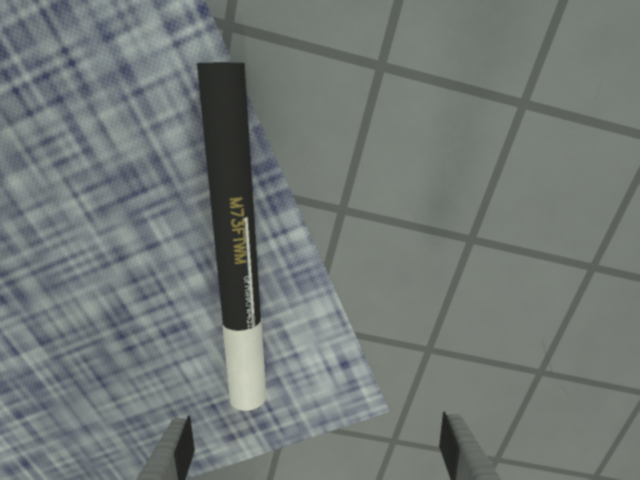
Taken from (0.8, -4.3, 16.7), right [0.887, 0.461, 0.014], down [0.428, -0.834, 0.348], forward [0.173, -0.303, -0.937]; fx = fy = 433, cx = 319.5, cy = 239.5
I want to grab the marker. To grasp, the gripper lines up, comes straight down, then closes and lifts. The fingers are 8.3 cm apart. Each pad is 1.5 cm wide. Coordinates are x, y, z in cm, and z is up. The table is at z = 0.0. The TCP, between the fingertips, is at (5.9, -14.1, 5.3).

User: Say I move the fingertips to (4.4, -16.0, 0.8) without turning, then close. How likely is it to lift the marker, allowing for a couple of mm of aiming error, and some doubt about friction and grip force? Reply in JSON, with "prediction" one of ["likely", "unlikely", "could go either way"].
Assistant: {"prediction": "could go either way"}

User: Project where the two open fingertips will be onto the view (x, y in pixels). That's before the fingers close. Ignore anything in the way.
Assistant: (171, 372) and (360, 369)

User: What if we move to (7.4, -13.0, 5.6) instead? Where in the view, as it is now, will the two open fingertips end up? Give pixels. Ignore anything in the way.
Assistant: (245, 432) and (497, 428)

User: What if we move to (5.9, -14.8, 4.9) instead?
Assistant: (188, 438) and (425, 434)
